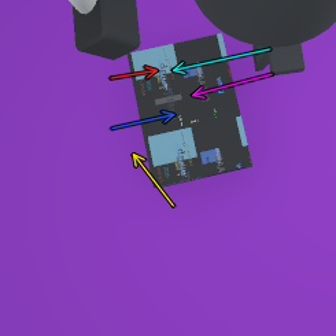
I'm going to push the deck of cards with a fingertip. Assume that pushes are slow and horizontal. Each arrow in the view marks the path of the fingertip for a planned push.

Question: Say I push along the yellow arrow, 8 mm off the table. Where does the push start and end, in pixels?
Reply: From [173, 206] to [133, 154]

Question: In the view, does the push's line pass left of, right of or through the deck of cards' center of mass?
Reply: Left of it

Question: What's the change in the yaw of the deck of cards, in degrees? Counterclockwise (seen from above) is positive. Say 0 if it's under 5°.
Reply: -30
